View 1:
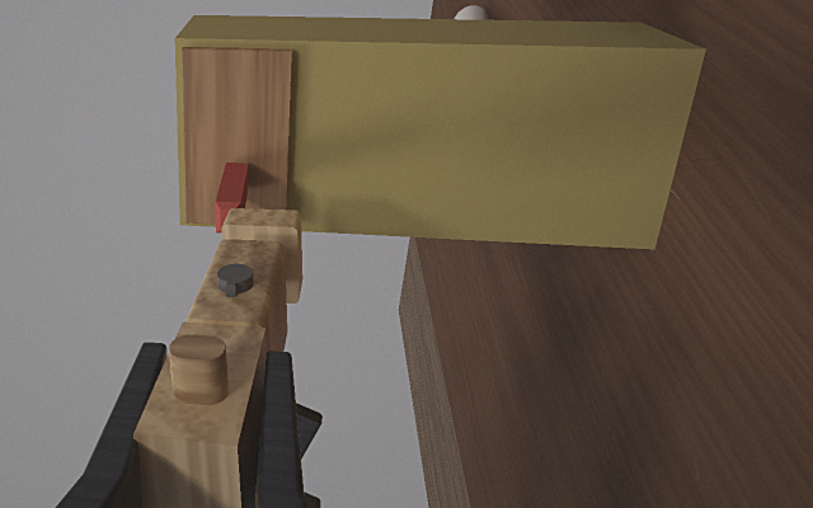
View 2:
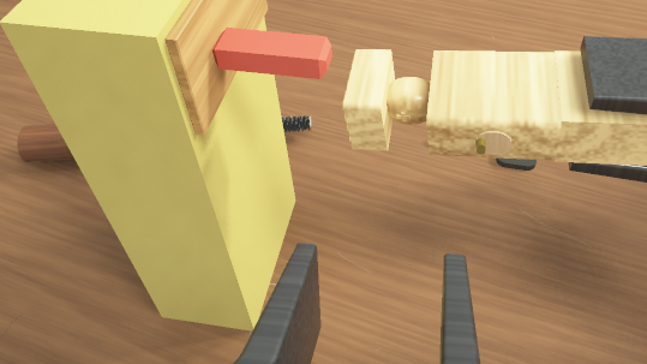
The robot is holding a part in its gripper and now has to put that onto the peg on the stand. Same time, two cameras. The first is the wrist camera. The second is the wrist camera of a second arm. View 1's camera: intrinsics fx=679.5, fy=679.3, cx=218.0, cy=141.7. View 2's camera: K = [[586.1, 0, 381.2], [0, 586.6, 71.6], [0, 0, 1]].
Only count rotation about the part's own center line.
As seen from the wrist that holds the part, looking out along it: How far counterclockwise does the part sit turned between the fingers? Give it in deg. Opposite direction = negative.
4
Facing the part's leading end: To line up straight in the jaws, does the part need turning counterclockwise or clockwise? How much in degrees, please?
4° counterclockwise
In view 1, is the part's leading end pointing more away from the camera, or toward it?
Away
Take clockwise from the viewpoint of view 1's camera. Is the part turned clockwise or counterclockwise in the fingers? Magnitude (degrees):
4° counterclockwise
